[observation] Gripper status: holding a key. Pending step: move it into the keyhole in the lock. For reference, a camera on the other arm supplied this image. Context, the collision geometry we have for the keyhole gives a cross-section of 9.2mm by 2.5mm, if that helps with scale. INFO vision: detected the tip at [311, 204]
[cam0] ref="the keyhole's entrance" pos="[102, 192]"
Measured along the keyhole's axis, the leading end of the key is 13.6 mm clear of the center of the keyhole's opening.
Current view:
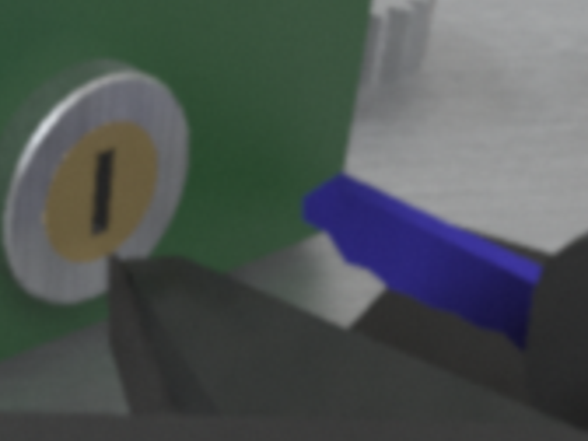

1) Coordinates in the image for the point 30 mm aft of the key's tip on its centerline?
[563, 331]
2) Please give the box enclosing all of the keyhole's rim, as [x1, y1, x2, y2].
[89, 146, 115, 237]
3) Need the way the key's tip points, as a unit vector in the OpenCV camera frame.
[-0.65, -0.45, 0.61]
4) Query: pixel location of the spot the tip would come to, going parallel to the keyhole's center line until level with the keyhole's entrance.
[213, 154]
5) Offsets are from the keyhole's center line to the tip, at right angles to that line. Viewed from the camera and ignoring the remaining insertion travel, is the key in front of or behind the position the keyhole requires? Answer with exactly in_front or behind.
behind
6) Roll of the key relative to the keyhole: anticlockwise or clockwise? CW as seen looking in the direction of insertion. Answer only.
anticlockwise
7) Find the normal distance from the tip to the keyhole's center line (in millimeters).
16 mm
